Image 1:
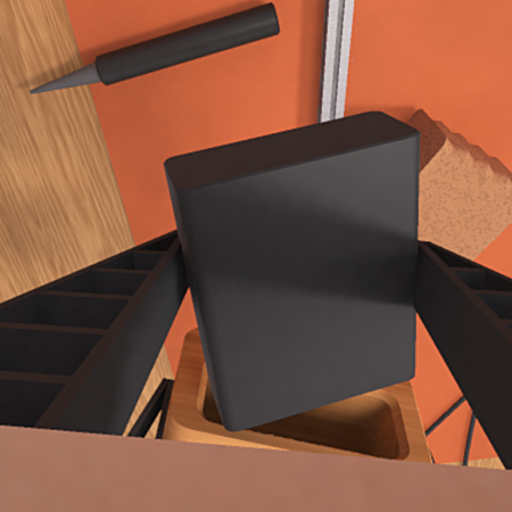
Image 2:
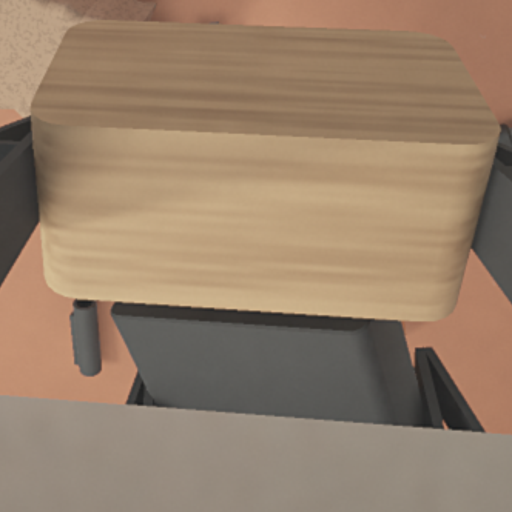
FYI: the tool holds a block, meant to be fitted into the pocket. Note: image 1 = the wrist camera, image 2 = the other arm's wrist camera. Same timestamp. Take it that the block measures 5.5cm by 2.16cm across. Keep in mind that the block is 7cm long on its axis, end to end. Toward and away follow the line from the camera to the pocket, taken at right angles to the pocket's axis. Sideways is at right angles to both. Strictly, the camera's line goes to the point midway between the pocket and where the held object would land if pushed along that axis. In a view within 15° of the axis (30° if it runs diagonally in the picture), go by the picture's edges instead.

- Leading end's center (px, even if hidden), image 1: (310, 380)
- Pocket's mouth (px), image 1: (302, 404)
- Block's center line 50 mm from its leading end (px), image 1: (295, 224)
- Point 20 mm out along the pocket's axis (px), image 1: (321, 353)
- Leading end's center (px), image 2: (240, 285)
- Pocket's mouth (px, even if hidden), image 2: (242, 248)
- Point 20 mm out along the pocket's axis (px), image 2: (236, 324)
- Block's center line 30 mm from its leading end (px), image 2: (278, 386)
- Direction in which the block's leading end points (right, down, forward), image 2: [-0.33, -0.83, -0.45]
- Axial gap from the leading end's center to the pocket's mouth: 9.5 mm
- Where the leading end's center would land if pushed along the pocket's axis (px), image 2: (243, 247)
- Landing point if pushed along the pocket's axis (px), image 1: (301, 404)

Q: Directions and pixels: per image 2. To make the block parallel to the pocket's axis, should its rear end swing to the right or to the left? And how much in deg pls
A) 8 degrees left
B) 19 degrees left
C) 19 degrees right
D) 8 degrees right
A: B

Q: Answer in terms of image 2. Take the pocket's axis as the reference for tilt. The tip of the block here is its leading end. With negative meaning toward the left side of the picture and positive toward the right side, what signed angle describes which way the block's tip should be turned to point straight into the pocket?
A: +19°

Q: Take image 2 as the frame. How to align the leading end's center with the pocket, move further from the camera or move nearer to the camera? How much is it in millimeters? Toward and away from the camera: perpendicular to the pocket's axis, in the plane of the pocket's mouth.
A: Nearer, 0.2 mm

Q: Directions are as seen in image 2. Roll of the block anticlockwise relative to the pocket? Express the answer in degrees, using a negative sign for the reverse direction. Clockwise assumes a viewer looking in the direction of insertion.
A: 19

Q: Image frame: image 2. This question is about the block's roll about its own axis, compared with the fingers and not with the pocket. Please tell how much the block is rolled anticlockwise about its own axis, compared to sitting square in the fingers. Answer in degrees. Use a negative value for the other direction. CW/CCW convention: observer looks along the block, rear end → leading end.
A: 20
